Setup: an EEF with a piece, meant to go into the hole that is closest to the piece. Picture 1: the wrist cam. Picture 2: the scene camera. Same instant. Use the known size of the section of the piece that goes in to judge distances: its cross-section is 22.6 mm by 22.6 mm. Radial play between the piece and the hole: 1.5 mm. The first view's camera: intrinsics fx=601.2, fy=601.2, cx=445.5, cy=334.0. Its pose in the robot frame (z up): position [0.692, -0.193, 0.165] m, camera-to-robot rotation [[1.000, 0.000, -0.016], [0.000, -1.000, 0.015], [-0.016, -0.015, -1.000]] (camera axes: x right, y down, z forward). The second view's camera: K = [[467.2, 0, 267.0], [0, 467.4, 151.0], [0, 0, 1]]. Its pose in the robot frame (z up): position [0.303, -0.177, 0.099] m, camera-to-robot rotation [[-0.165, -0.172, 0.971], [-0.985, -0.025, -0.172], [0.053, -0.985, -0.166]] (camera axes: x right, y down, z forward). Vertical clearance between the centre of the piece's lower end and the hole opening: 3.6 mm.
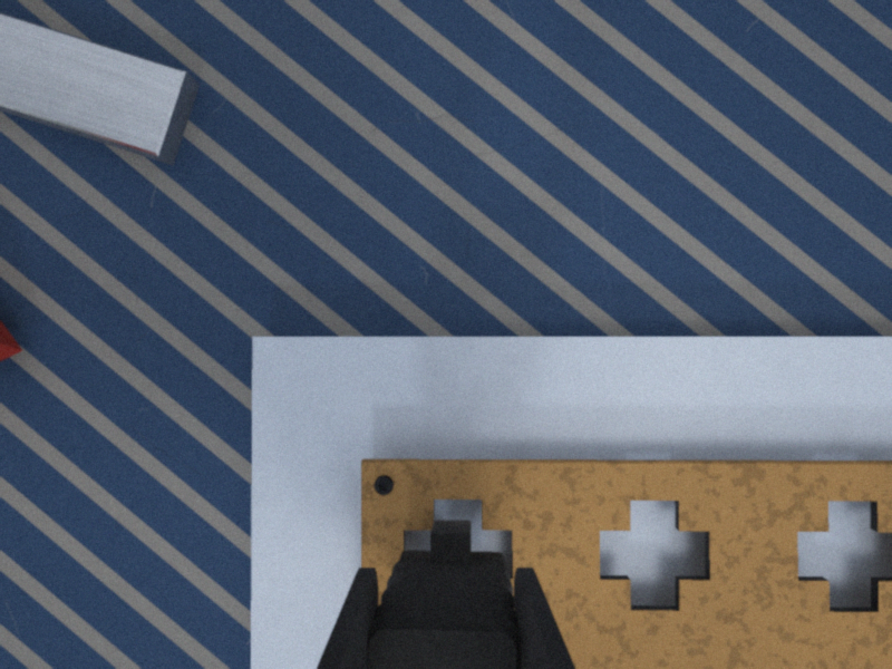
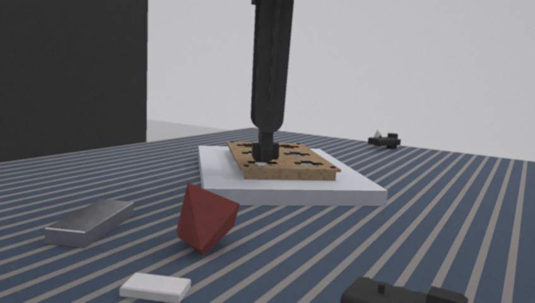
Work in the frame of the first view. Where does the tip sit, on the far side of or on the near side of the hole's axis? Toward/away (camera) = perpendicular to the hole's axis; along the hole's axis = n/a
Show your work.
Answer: The first view: tip at (452, 567), hole at (458, 554)
The second view: tip at (265, 158), hole at (262, 162)
Let g be the gap along the axis, d the offset away from the first view's camera, and s the offset to the right in the first view
s ≈ -1.2 mm
In the first view it looks 2.8 mm out along the axis: 0.33 g + 0.94 d + 0.01 s = 2.8
In the second view it looks 3.3 mm out along the axis: 0.98 g + 0.03 d + 0.19 s = 3.3
Solving: g = 3.5 mm, d = 1.7 mm
Answer: Far side
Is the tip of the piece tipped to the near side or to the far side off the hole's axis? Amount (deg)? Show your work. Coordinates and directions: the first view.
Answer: Tip at (452, 567)
30 mm back along its center line: (446, 624)
If it were straight, that would be at (452, 630)
The difference has a component of 5.5 px to the near side
At about 5.62 px/mm, that's 5.5 / 5.62 = 1.0 mm
Its tail end leans asin(1.0 / 30) = 2° that way, so its tip points to the far side
Answer: Far side, 2°
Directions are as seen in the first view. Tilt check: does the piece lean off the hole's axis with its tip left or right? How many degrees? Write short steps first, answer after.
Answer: Tip at (452, 567)
30 mm back along its center line: (446, 624)
If it were straight, that would be at (452, 630)
The difference has a component of 5.8 px left
At about 5.58 px/mm, that's 5.8 / 5.58 = 1.0 mm
Its tail end leans asin(1.0 / 30) = 2° that way, so its tip points right
Answer: Right, 2°
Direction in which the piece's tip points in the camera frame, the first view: [0.05, 0.05, 1.00]
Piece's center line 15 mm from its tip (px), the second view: (265, 141)
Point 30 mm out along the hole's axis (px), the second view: (264, 127)
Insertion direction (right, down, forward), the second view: [-0.05, 0.98, 0.17]
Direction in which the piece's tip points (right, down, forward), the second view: [-0.03, 0.98, 0.20]
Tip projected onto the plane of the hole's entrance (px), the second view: (264, 162)
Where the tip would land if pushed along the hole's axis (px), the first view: (452, 561)
